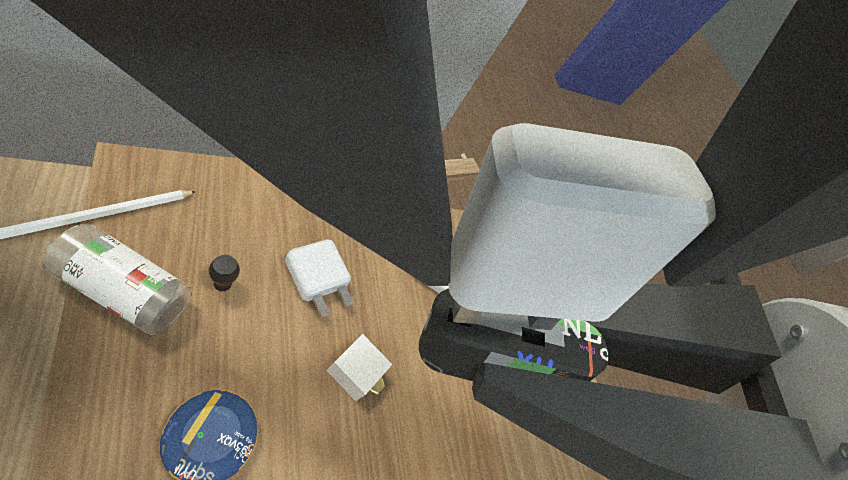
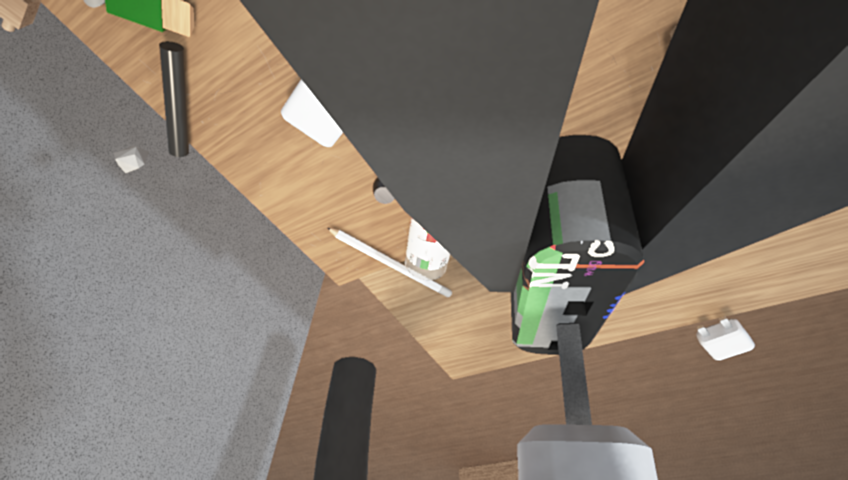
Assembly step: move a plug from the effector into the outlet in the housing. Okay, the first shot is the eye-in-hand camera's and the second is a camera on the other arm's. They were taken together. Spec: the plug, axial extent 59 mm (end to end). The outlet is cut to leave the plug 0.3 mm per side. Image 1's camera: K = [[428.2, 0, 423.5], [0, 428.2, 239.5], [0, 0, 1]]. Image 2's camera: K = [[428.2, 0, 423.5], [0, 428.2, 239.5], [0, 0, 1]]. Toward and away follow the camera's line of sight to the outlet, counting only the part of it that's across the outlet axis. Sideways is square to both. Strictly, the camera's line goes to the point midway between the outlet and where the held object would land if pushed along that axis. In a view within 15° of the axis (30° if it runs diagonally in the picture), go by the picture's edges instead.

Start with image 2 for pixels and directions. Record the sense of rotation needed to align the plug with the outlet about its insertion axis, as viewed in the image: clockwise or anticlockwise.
clockwise

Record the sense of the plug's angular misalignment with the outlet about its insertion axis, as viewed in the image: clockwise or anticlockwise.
anticlockwise

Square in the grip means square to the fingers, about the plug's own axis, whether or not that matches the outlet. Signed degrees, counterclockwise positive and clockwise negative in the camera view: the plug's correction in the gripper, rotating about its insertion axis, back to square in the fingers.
-5°
